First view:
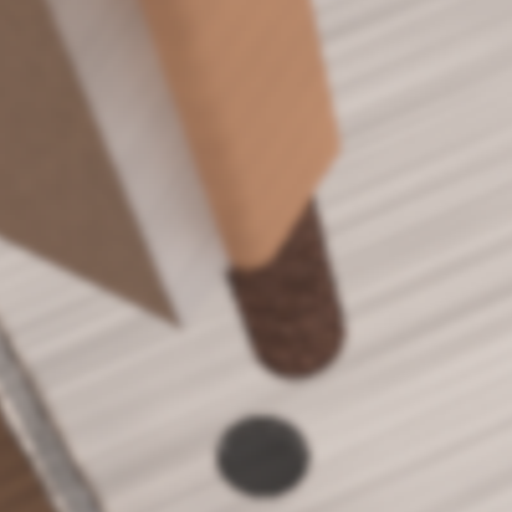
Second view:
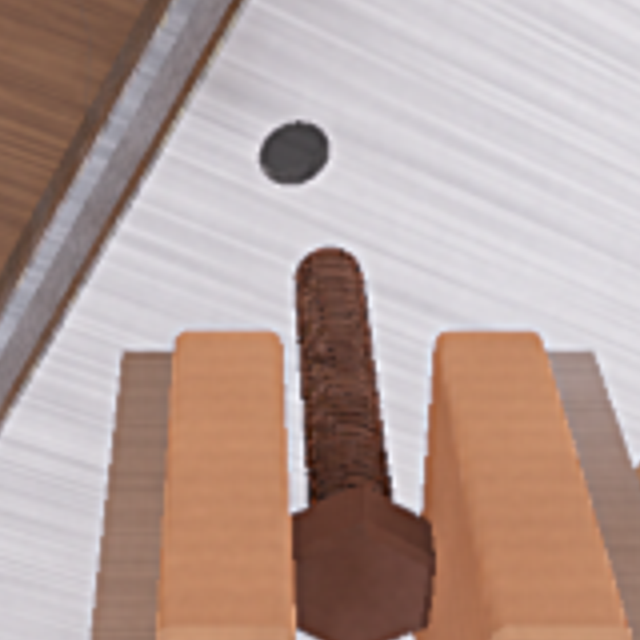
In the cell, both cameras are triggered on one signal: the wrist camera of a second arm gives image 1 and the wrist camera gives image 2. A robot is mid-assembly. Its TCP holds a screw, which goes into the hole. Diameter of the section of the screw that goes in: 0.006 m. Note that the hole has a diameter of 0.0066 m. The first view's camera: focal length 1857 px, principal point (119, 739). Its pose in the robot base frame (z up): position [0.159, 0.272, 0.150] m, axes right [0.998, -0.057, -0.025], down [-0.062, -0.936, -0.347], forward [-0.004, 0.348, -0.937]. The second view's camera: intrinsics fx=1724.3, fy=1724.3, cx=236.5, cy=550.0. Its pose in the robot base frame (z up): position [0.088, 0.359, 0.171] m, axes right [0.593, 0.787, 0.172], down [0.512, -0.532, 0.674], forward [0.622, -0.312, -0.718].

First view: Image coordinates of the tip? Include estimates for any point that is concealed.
(298, 338)
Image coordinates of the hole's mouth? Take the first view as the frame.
(262, 456)
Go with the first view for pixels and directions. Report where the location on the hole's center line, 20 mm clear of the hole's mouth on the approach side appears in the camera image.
(279, 287)
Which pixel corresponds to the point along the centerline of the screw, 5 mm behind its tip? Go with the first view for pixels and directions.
(286, 296)
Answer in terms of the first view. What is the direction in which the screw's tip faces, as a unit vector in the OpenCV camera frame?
[0.23, 0.27, 0.93]
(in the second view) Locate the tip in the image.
(328, 276)
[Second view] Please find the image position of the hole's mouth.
(294, 154)
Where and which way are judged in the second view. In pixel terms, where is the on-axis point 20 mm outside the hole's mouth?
(342, 279)
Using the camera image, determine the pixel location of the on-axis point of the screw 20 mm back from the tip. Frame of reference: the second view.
(340, 399)
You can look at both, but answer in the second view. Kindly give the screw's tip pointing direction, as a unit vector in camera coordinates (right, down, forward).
[0.00, -0.58, 0.81]
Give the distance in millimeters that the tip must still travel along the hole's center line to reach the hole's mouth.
17 mm
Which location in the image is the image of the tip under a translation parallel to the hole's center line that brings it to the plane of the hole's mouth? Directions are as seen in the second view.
(289, 172)
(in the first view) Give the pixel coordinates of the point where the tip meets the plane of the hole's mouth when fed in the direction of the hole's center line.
(282, 474)
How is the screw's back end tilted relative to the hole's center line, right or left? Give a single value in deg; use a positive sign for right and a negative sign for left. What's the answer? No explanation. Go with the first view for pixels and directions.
-11
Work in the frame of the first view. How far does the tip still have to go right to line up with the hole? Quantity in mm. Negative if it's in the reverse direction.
-1
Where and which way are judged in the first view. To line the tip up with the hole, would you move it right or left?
left
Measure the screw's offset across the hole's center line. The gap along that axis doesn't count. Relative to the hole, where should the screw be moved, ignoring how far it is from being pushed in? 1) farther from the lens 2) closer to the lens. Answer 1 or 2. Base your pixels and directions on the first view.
1
